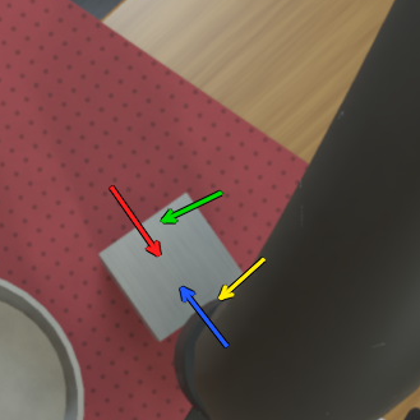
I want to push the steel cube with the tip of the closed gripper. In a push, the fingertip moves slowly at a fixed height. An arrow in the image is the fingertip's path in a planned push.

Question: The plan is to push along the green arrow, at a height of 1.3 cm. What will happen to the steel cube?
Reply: It slides, and turns counterclockwise by about 35° (seen from above).

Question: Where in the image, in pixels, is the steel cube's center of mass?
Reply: (170, 269)

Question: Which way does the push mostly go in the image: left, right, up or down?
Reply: left

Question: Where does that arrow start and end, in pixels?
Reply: From (220, 193) to (163, 220)
